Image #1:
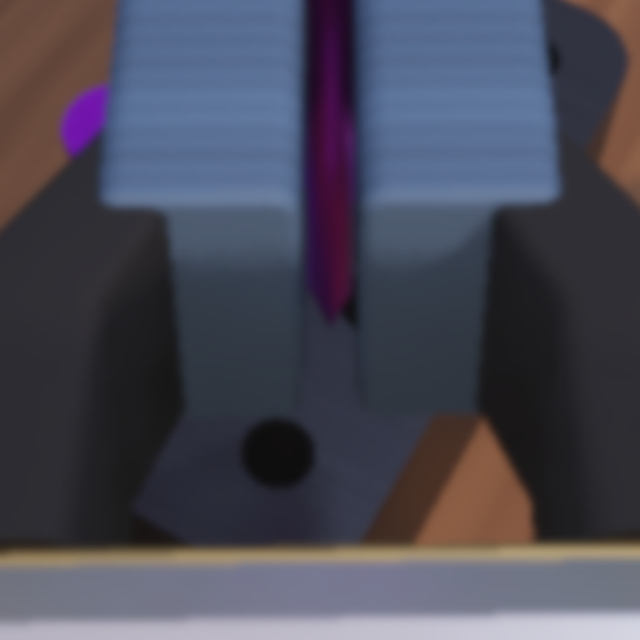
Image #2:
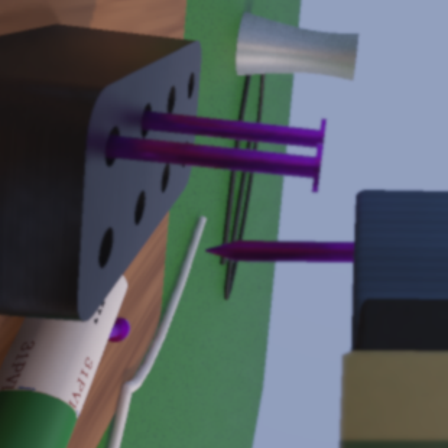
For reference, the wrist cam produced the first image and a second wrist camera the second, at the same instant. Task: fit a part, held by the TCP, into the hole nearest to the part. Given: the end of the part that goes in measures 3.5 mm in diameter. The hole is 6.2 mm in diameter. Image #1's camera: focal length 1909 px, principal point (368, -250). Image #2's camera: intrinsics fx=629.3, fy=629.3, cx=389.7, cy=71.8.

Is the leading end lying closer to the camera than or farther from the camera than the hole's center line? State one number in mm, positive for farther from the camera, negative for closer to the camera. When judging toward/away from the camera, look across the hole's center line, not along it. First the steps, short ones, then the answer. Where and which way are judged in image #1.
Image #1: leading end at (330, 323), hole at (278, 452)
Image #2: leading end at (205, 250), hole at (106, 247)
Let g be the gap along the axis, d the offset away from image #1's camera, and s the offset to the right in image #1
s ≈ 2.6 mm
In image #1 it looks 9.8 mm out along the axis: 0.47 g + 0.88 d - 0.01 s = 9.8
In image #2 it looks 14.9 mm out along the axis: 0.96 g + 0.19 d + 0.22 s = 14.9
Solving: g = 14.2 mm, d = 3.6 mm
Final answer: +3.6
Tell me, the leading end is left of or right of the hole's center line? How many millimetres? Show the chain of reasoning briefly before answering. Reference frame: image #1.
Leading end at (330, 323), hole at (278, 452)
Gap along the axis ≈ 14.3 mm
Pushed straight in, it lands at (315, 418)
Its miss has a component of 31.8 px right
Scale that way ≈ 12.28 px/mm
Offset = 31.8 / 12.28 = 2.6 mm
Final answer: 2.6 mm right
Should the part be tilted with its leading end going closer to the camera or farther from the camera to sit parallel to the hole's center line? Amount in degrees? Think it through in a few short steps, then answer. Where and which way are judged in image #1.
If it were straight, the part would be seen about 32° from end-on
It's seen about 33° from end-on
Its back end leans 33 - 32 = 1° farther from the camera, so its leading end points closer to the camera
Final answer: 1 deg farther
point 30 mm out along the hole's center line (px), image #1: (307, 239)
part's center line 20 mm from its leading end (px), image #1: (329, 160)
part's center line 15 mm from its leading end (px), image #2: (298, 251)
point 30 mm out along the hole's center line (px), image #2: (301, 265)
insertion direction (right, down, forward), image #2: [-0.99, -0.12, -0.09]
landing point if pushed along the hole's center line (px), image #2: (115, 242)
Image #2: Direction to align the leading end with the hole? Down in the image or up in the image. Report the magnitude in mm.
0.9 mm down
